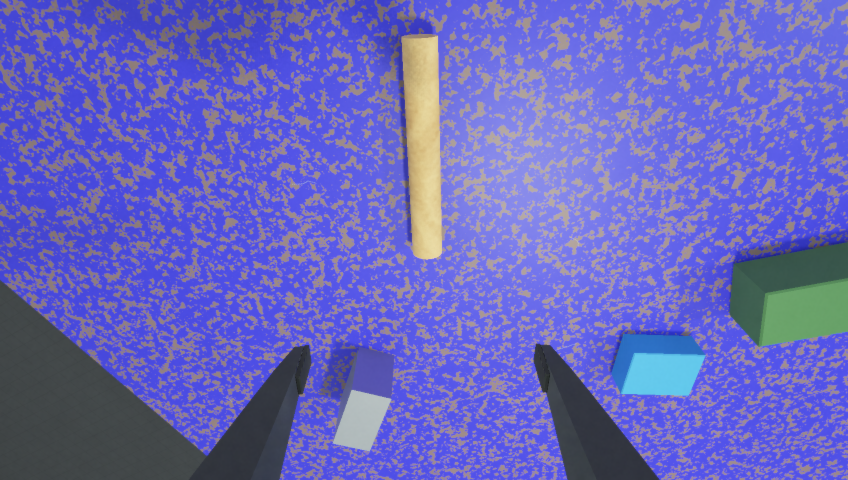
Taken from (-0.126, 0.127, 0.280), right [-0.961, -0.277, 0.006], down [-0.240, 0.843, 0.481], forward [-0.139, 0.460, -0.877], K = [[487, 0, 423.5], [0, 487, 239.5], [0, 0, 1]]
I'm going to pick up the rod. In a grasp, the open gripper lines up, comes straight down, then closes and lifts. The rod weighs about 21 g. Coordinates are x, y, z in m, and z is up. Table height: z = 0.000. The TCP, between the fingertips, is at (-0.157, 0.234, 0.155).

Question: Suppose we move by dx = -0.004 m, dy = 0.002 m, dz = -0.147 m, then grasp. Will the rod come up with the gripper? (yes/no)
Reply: yes
